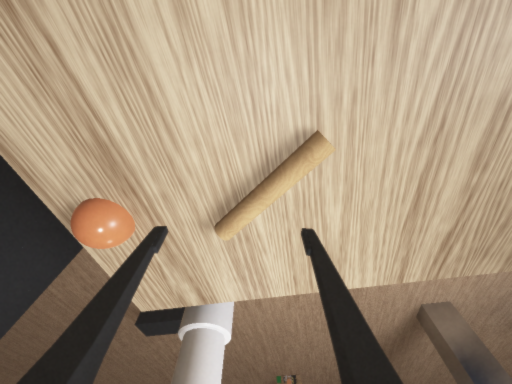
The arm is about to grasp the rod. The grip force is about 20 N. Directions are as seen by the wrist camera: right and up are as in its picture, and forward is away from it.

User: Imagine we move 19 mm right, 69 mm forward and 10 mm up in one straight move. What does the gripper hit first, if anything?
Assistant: Nothing

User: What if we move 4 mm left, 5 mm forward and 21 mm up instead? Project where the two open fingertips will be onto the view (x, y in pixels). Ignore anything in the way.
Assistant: (164, 190) and (292, 192)

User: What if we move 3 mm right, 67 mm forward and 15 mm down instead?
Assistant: (203, 232) and (288, 233)

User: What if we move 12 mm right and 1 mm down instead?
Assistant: (189, 229) and (322, 232)

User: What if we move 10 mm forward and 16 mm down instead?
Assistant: (175, 251) and (297, 253)

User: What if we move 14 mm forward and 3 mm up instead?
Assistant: (177, 219) and (296, 221)

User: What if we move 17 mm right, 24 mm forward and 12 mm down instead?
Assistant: (208, 239) and (318, 241)

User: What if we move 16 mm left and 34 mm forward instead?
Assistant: (165, 220) and (269, 222)

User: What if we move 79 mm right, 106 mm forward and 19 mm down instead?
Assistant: (284, 228) and (354, 230)
